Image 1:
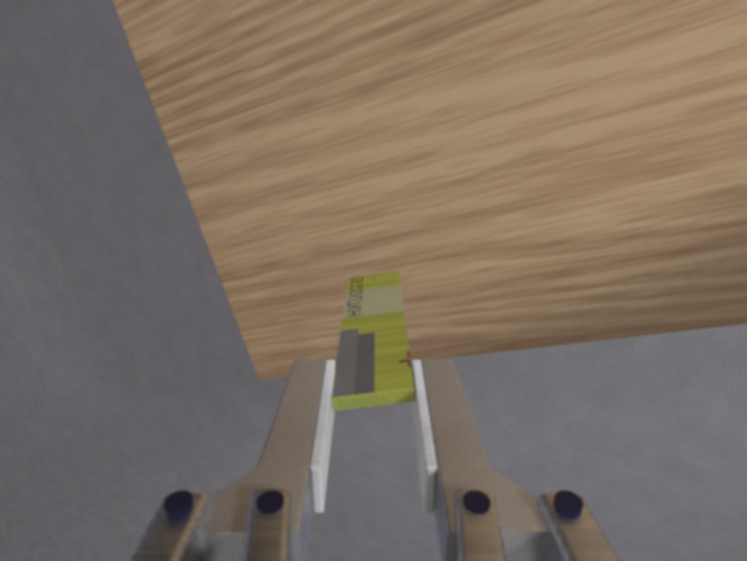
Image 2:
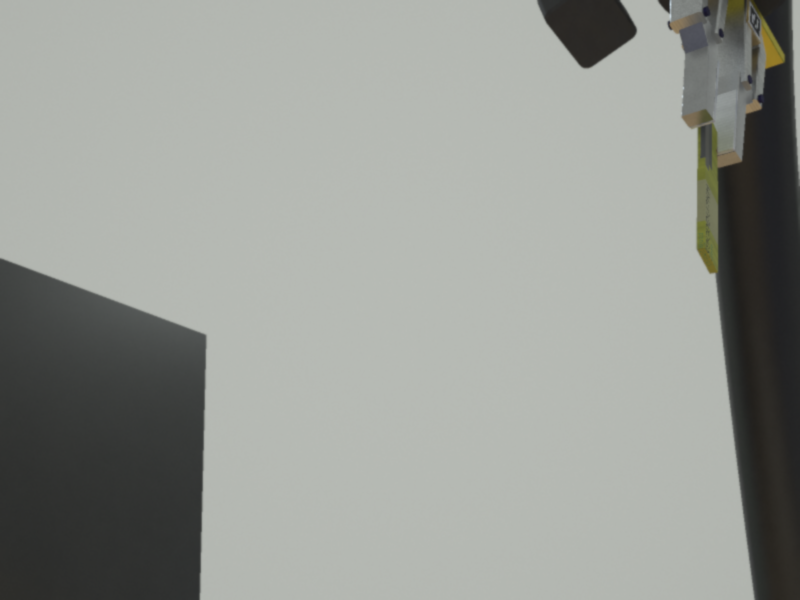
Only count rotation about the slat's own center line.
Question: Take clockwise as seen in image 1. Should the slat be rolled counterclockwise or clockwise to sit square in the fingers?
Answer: Clockwise
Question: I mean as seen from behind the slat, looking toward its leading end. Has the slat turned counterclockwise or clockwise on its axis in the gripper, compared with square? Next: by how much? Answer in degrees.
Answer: Counterclockwise, 8°
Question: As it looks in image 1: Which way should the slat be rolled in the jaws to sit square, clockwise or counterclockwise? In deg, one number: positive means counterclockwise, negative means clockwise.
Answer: -8
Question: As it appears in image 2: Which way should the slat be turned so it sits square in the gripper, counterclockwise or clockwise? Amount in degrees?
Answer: Counterclockwise, 8°
